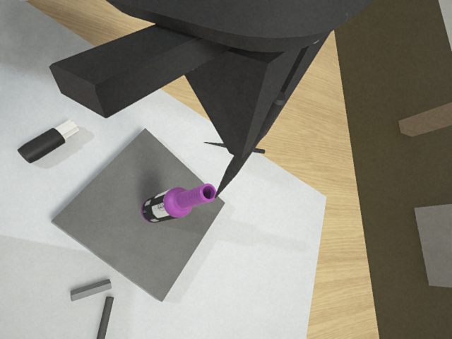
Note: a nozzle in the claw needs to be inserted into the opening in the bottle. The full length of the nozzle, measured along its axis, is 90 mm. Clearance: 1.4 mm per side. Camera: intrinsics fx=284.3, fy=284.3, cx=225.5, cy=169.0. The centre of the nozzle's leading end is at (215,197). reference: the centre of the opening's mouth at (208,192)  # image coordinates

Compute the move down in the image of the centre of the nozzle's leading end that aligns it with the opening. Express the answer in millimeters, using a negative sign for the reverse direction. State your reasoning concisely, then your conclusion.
Leading end at (215,197), opening at (208,192)
Gap along the axis ≈ 11.9 mm
Pushed straight in, it lands at (205,200)
Its miss has a component of 6.5 px down in the image
Scale that way ≈ 1.62 px/mm
Offset = 6.5 / 1.62 = 4.0 mm
Answer: -4.0
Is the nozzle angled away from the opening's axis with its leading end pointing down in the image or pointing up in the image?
Down
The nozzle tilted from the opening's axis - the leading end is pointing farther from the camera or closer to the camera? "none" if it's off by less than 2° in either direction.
Farther
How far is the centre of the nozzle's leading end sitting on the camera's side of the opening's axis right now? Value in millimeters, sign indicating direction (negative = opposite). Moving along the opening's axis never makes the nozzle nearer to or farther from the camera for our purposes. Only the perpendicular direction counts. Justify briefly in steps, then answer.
Leading end at (215,197), opening at (208,192)
Gap along the axis ≈ 11.9 mm
Pushed straight in, it lands at (205,200)
Its miss has a component of 5.6 px closer to the camera
Scale that way ≈ 1.39 px/mm
Offset = 5.6 / 1.39 = 4.0 mm
Answer: 4.0
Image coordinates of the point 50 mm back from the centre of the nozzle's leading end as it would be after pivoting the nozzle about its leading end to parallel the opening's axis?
(273,180)
